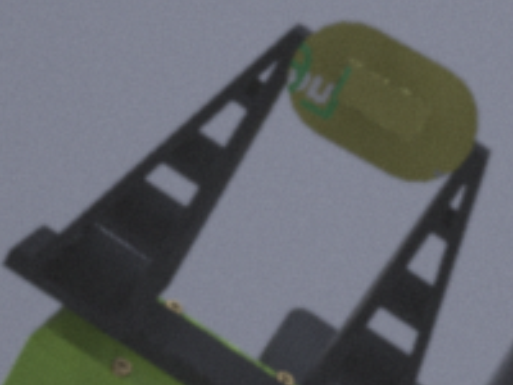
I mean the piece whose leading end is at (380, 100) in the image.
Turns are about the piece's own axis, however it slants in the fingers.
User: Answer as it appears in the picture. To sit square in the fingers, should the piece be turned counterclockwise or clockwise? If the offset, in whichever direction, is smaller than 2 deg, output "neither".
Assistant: Clockwise
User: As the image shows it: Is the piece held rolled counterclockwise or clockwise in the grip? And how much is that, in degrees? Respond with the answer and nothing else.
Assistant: Counterclockwise, 4 deg
